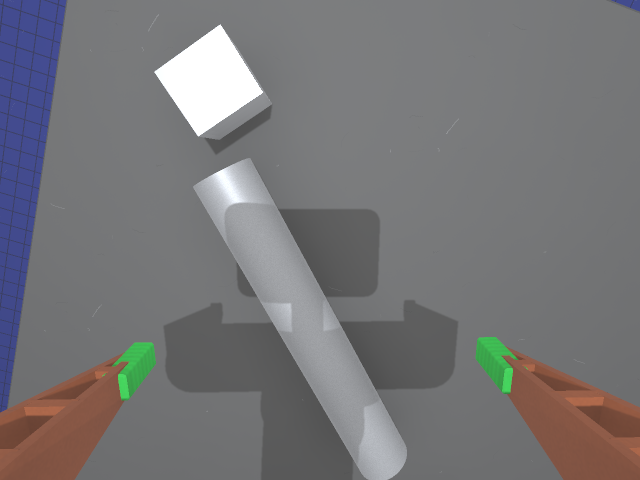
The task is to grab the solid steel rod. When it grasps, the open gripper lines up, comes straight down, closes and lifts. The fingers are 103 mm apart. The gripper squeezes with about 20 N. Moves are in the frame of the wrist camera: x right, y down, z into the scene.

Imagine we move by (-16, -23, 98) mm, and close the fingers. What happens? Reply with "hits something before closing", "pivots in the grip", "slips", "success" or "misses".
pivots in the grip

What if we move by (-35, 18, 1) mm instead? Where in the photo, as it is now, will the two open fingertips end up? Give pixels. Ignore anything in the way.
(48, 408) and (366, 403)

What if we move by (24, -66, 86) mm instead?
(269, 186) and (453, 184)

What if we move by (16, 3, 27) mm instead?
(227, 339) and (487, 335)

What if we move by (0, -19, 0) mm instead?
(155, 293) and (475, 289)

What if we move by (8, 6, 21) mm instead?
(200, 352) and (472, 348)

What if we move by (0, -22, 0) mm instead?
(156, 284) and (476, 280)

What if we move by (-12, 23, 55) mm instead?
(183, 364) and (400, 361)

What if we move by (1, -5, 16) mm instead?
(178, 326) and (459, 322)
